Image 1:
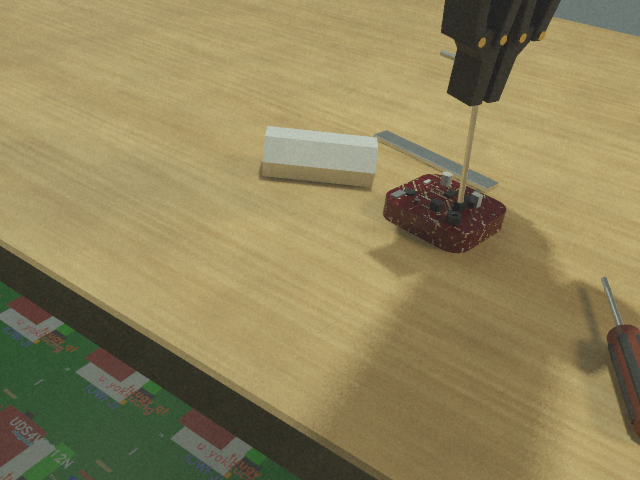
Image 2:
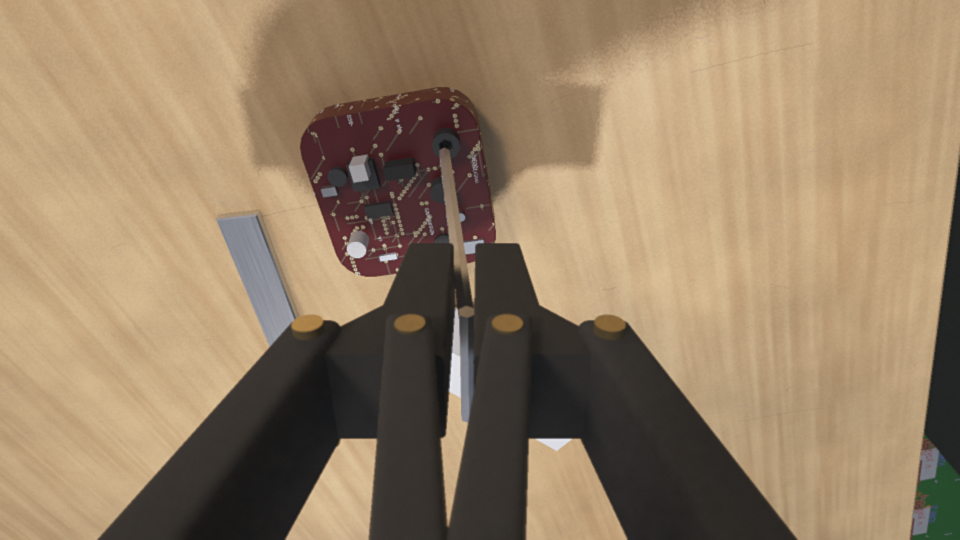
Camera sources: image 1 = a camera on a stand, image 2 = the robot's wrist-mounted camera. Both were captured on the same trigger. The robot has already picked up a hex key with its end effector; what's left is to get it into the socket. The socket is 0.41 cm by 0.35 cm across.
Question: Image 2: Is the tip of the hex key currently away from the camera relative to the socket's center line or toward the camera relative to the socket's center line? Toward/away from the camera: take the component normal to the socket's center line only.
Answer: toward
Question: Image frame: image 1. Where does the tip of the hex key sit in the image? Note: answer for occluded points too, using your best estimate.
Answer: [460, 202]
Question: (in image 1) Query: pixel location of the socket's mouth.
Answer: [454, 214]
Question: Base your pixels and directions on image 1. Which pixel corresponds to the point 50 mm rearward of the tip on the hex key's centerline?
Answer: [473, 118]
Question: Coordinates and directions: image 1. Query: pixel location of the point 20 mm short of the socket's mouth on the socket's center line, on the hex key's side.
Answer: [462, 183]
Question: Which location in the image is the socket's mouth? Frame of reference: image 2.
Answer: [446, 146]
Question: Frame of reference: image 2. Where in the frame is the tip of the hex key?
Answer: [444, 152]
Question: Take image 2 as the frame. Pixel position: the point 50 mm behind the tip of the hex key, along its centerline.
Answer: [456, 243]
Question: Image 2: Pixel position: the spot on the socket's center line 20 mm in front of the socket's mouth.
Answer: [443, 173]
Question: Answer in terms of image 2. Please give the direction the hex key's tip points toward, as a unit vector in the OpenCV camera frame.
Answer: [-0.11, -0.57, 0.82]
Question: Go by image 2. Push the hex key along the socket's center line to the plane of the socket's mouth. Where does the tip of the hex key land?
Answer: [445, 141]
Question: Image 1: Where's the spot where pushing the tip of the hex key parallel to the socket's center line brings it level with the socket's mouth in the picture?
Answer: [456, 215]
